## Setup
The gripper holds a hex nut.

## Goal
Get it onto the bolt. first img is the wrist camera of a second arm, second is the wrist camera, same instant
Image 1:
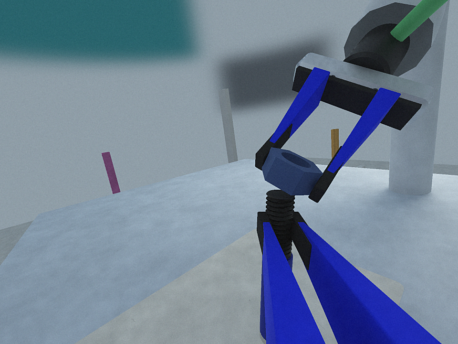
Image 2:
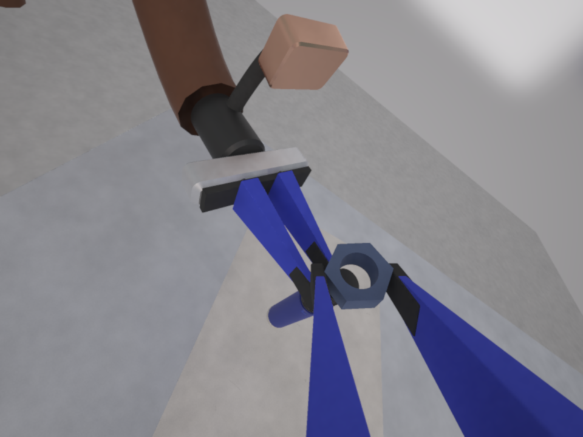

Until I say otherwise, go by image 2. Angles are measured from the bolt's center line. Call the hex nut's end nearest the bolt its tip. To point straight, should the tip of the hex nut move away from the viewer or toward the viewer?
toward

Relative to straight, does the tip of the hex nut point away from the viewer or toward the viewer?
away

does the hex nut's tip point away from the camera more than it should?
yes

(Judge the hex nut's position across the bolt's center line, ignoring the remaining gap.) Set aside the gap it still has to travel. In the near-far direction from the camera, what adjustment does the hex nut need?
Move it farther from the camera.

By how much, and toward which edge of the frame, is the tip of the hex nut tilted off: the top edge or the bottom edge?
12° toward the bottom edge
